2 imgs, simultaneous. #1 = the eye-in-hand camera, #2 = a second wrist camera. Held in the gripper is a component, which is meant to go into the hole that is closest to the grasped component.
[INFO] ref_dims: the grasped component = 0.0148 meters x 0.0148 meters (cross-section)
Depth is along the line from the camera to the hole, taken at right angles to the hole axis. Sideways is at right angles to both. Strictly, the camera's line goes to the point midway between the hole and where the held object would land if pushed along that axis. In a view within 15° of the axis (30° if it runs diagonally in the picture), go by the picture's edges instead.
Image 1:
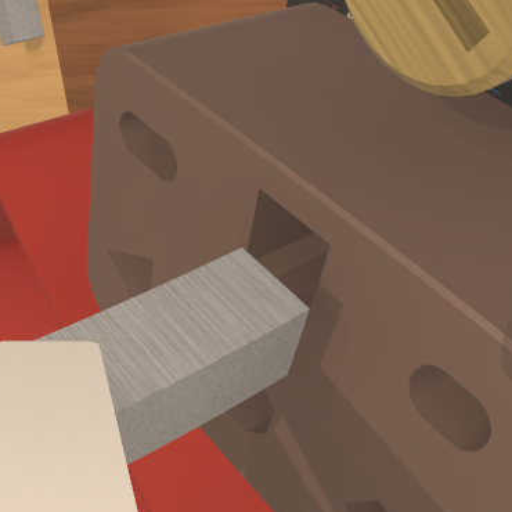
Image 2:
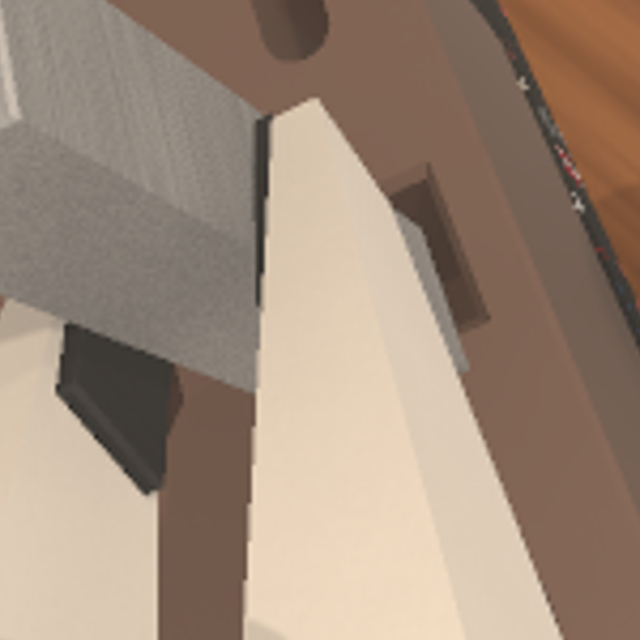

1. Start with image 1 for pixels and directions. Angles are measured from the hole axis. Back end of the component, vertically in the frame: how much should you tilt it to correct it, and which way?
2°, up
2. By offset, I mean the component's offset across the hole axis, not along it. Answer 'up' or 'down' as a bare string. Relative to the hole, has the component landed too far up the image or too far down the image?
down
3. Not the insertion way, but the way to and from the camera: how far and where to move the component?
6.1 mm farther from the camera
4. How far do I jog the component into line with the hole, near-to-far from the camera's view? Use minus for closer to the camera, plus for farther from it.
+6.1 mm
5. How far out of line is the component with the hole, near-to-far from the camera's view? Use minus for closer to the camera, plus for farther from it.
-6.1 mm
